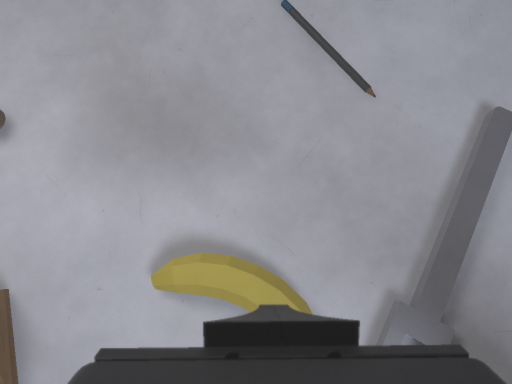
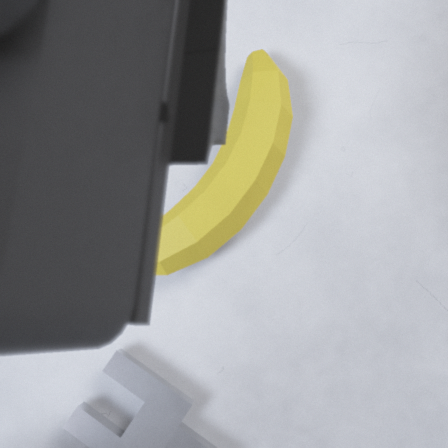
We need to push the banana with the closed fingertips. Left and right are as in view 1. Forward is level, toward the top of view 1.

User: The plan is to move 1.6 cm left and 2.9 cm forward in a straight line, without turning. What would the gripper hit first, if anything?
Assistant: Nothing
